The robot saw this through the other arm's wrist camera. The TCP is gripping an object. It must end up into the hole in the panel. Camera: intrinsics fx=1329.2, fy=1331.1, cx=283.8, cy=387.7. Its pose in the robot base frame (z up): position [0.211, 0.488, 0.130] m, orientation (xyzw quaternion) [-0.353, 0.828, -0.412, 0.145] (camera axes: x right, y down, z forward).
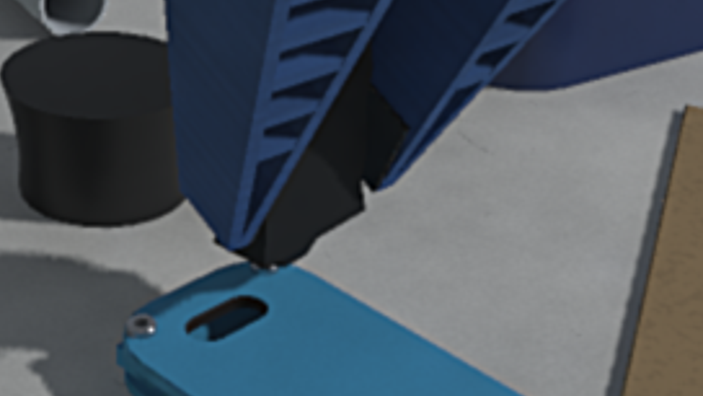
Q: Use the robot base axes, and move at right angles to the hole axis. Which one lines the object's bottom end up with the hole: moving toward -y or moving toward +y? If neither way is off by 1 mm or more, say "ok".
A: +y
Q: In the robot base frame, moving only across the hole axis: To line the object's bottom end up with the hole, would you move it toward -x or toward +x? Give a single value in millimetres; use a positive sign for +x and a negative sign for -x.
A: -1
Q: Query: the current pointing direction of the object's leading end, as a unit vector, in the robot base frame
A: [-0.02, -0.04, -1.00]
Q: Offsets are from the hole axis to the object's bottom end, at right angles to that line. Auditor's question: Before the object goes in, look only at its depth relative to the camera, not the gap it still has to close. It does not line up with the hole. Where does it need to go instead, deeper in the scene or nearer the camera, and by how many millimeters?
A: Nearer the camera, 11 mm
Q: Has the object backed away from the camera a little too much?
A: Yes
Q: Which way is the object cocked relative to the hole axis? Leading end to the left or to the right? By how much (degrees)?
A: Right, 2°
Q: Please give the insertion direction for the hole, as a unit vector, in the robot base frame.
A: [0.00, 0.00, -1.00]
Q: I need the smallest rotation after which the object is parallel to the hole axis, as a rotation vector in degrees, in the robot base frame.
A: [2, -1, 0]
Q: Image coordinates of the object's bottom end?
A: (290, 257)
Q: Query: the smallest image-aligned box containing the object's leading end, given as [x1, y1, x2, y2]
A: [272, 247, 308, 268]
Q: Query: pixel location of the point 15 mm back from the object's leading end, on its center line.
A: (291, 176)
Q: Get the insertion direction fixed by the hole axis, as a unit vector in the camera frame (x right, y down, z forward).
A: [-0.05, 0.78, 0.62]
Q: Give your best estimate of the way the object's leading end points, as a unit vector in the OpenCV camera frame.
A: [-0.01, 0.78, 0.63]
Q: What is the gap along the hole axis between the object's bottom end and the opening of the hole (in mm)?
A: 5 mm
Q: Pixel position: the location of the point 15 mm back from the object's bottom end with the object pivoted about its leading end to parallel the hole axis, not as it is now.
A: (295, 176)
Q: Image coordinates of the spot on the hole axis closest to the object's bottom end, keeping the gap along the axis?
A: (227, 292)
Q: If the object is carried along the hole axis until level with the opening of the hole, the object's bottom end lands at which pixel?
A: (289, 282)
